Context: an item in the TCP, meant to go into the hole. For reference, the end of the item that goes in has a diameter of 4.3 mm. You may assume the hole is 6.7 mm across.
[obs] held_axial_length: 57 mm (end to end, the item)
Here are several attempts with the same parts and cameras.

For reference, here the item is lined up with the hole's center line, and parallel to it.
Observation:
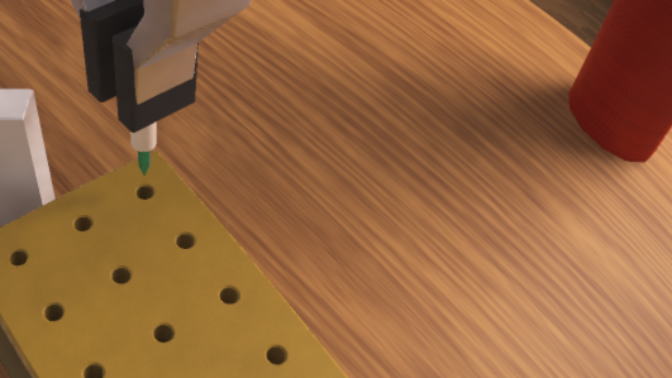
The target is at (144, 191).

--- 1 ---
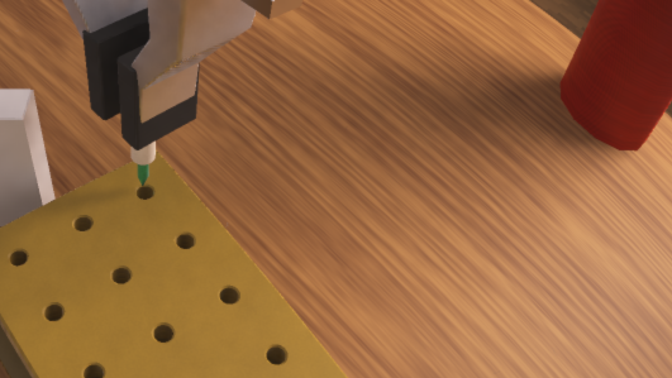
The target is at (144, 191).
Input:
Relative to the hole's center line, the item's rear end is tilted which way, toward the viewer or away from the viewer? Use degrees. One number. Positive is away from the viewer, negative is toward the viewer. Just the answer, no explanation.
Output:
-2
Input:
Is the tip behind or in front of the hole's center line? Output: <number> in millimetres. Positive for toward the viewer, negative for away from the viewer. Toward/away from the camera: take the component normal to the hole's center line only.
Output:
-1.2
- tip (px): (142, 185)

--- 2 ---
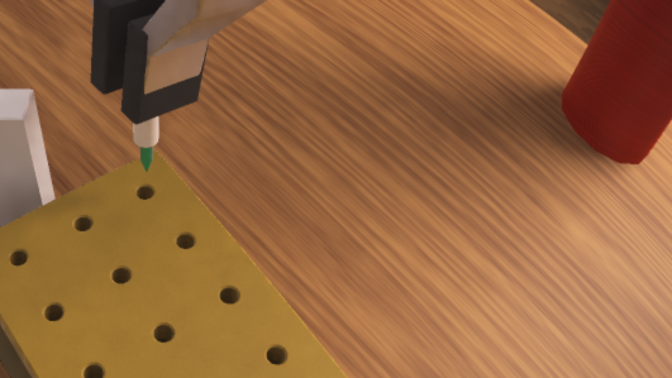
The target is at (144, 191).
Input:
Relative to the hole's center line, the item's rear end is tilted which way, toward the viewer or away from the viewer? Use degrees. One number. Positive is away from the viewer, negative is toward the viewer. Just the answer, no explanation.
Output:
0
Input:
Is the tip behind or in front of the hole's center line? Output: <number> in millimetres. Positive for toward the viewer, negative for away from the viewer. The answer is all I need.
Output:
-0.7
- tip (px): (146, 171)

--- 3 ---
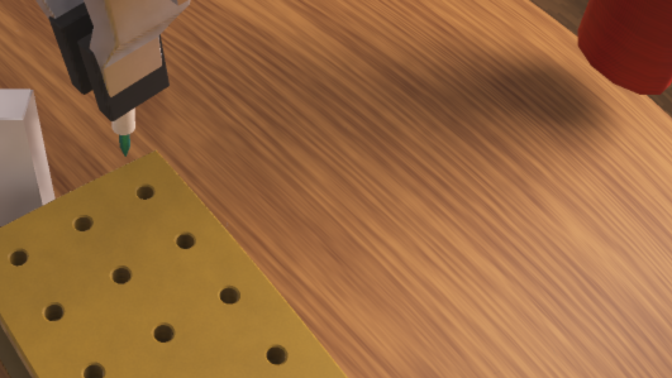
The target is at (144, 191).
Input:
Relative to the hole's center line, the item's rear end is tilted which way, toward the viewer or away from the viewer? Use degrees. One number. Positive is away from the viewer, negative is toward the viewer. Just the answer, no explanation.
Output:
-2
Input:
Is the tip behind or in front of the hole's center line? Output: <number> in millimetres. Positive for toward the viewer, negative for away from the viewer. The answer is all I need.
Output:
-19.0
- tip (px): (125, 156)

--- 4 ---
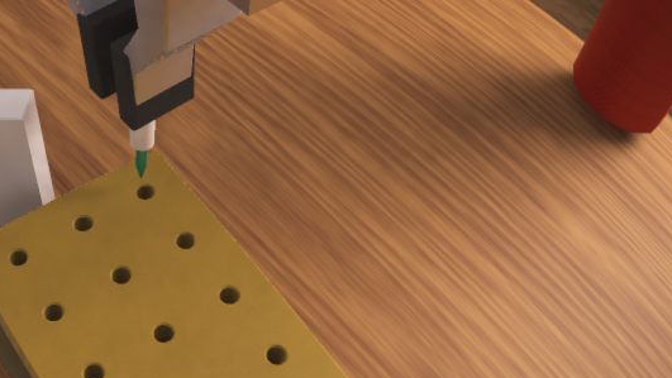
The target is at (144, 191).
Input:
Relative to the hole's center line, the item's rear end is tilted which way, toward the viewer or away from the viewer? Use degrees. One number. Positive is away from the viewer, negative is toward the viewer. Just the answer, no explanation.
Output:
5
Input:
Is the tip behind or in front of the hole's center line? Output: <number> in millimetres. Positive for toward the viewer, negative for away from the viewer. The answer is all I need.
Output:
-2.1
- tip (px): (140, 177)

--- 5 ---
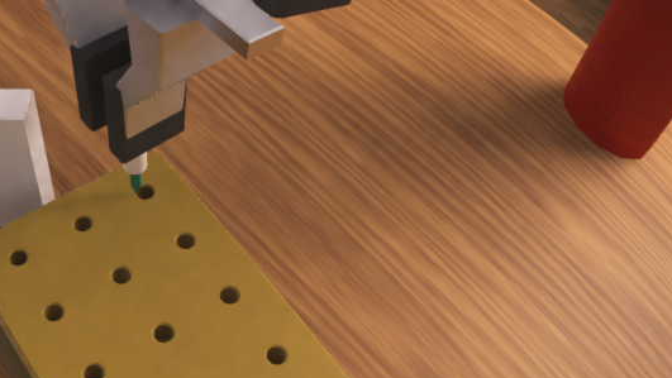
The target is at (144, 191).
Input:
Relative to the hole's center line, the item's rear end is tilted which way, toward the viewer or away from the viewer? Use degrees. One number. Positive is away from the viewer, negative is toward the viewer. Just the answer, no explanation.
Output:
-4
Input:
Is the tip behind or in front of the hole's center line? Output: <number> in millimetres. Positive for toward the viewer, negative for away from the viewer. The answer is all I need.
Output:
0.7
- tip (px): (136, 193)
